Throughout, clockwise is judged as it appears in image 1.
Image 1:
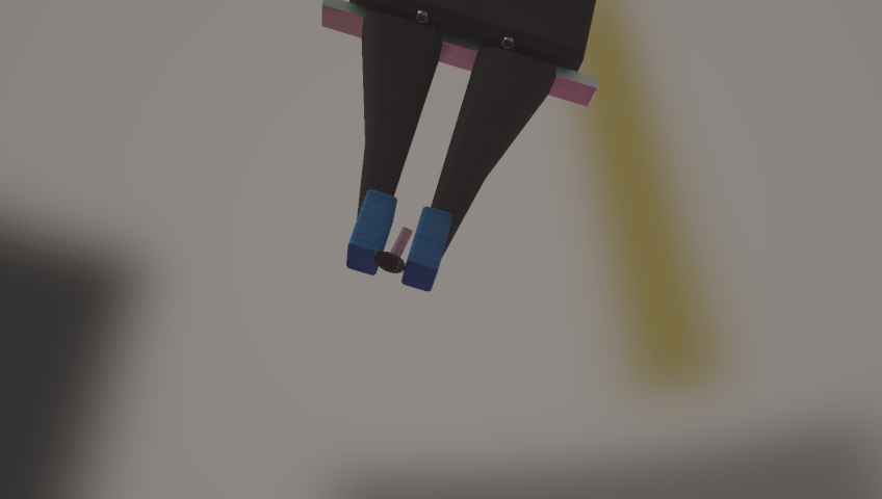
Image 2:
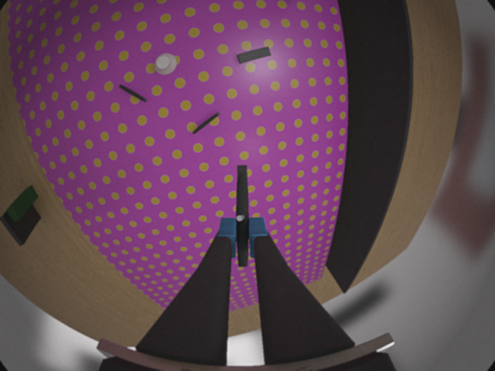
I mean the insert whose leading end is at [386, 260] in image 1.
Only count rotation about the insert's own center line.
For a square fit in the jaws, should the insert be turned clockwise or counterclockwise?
Counterclockwise
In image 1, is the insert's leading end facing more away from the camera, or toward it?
Toward
